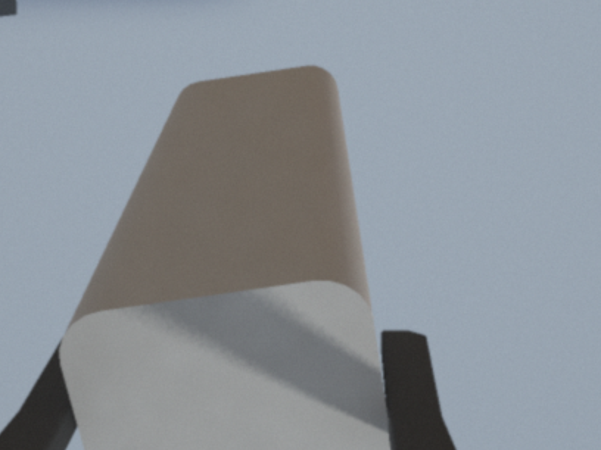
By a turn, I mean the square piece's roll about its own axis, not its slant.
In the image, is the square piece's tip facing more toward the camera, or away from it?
Away
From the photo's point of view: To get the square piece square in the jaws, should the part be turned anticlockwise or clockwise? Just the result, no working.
Clockwise
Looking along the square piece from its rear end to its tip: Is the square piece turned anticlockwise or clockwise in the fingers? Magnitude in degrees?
Anticlockwise, 8.0°
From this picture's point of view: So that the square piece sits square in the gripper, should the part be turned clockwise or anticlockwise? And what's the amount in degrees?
Clockwise, 8.0°
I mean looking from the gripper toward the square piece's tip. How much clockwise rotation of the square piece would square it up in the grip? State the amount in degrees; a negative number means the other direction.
8.0
